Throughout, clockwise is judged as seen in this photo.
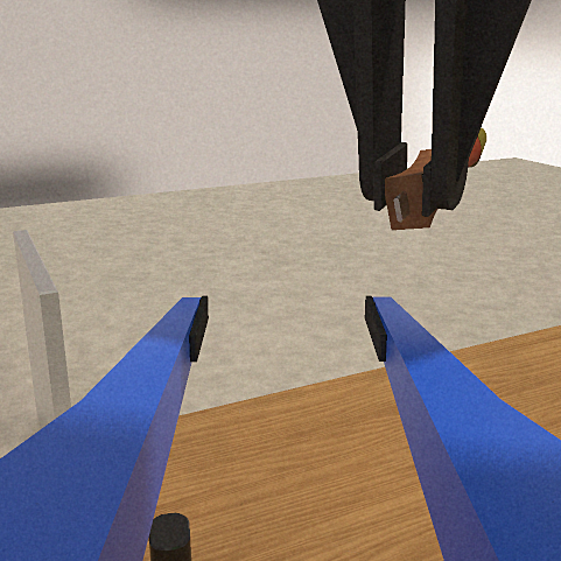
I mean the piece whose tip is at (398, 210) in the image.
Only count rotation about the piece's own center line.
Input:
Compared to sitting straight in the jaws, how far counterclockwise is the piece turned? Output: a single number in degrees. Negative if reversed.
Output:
12
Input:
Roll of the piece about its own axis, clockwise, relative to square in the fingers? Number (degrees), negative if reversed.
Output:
-12
